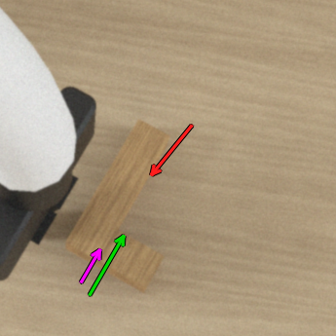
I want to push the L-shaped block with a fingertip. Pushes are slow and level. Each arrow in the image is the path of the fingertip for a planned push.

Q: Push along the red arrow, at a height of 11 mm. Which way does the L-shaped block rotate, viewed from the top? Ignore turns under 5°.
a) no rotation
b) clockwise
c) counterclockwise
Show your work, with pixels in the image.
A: The push goes from (191, 125) to (151, 174).
In the image, it goes mostly down.
The center of mass is at (121, 210).
The push's line passes through the center of mass.
Pushing down, through the center of mass, slides it with almost no turn.
Answer: a
